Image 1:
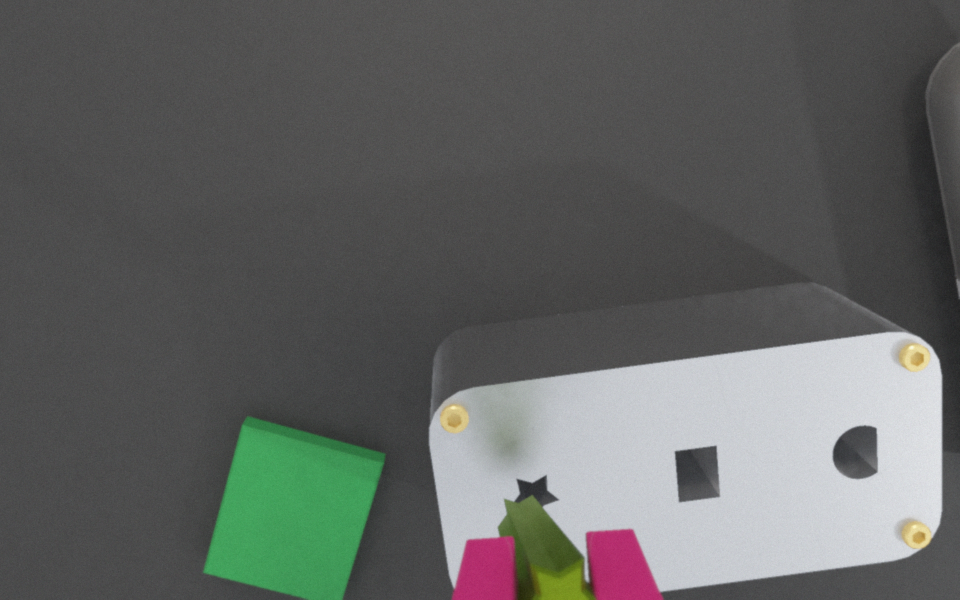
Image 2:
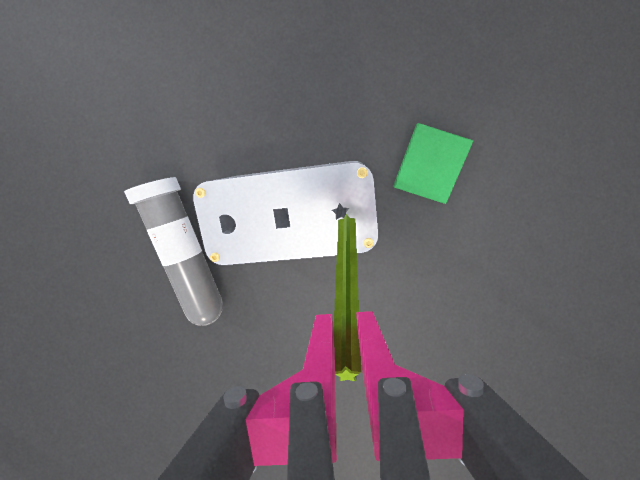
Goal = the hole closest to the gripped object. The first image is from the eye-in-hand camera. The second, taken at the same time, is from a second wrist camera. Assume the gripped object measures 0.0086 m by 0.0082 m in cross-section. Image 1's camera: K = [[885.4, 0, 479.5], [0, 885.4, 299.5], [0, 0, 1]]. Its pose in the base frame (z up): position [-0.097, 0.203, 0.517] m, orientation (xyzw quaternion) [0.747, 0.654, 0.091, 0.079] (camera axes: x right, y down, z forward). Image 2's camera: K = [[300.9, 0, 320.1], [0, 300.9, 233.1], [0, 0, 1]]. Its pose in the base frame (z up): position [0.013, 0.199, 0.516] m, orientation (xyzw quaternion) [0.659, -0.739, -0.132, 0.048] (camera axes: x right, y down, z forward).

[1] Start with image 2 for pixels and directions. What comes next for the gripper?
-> Swing the gripped object's rear end 21.9° up in the image, pivoting on its leading end. Turn it 2.1° counterclockwise, as seen from its rear end. Shift the gripped object 4 mm left and 2 mm up in the image. Then slide it straight in.
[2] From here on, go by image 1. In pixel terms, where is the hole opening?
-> (534, 495)
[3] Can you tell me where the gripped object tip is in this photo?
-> (519, 516)
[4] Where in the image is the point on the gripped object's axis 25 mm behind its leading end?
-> (527, 532)
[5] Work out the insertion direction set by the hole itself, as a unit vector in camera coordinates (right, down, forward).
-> [-0.03, -0.24, 0.97]
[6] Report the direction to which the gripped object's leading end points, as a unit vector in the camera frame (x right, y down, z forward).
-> [-0.01, 0.14, 0.99]
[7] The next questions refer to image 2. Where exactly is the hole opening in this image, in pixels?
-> (340, 212)
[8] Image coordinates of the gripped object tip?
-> (347, 220)
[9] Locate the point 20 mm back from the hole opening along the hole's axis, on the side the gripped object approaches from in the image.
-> (338, 220)
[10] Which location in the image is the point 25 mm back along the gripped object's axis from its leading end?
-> (347, 253)
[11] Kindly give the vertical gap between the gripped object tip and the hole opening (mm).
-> 12
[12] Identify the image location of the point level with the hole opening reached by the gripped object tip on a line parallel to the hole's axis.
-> (347, 215)
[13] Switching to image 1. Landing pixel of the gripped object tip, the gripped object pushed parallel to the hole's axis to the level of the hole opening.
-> (515, 487)
